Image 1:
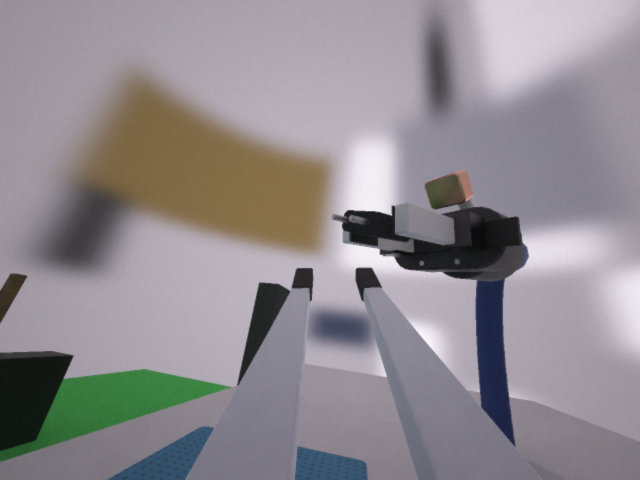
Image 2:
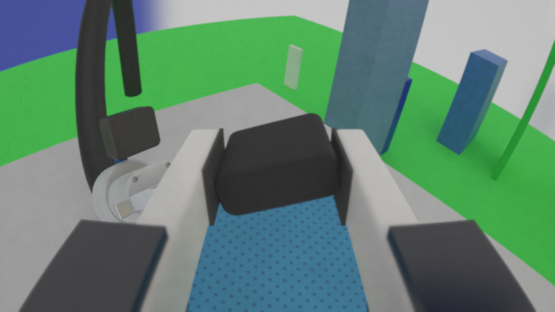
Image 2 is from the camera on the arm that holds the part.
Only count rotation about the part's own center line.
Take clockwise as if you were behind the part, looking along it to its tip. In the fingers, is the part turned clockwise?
No
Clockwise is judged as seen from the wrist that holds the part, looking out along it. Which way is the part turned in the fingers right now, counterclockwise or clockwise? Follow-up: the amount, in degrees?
Counterclockwise, 14.8 deg
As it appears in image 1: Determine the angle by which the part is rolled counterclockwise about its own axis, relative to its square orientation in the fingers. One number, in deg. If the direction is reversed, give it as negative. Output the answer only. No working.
-14.8
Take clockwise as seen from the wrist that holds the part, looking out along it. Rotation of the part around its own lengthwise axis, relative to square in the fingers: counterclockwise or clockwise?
Counterclockwise
